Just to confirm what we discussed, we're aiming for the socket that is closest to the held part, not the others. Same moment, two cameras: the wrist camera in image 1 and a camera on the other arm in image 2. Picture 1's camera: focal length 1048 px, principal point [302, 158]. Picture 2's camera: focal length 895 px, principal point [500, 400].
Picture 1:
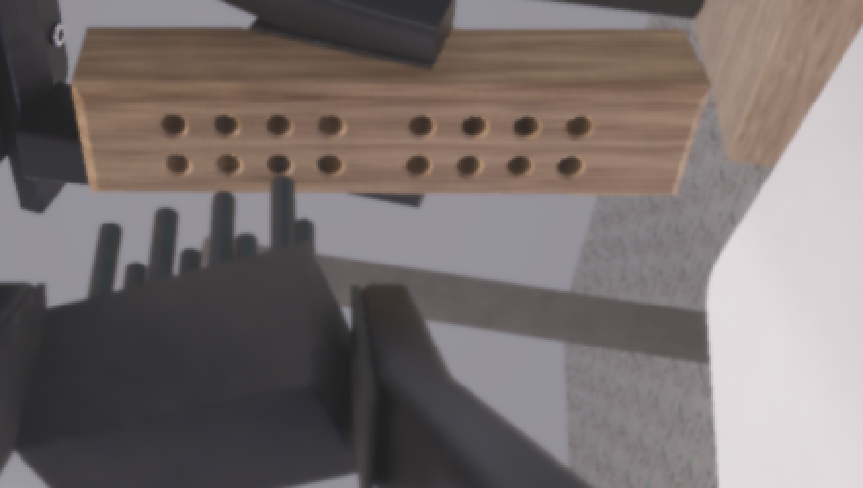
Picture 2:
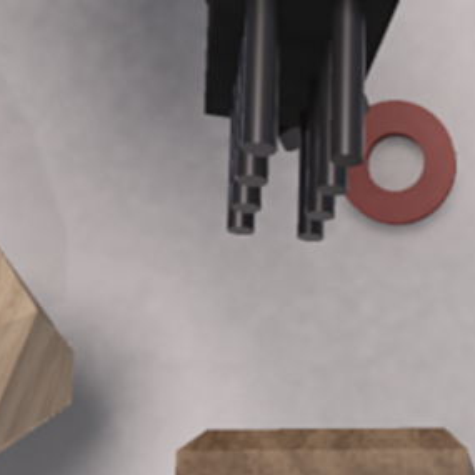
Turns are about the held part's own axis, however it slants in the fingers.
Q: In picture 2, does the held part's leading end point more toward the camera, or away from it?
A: Toward
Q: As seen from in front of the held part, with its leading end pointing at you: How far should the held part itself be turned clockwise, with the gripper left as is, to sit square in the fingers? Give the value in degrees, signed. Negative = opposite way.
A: -19
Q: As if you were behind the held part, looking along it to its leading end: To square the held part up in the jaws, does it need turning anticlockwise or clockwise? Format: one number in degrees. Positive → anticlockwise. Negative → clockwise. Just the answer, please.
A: -19
